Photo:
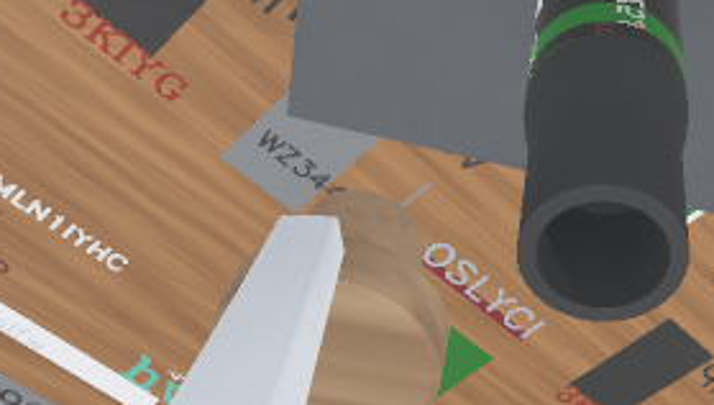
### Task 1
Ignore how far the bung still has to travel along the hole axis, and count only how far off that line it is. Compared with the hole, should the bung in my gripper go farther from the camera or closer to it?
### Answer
It should go farther from the camera.

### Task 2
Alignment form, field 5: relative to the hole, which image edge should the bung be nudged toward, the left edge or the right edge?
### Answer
Right edge

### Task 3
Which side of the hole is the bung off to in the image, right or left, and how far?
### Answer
Left, 36 mm
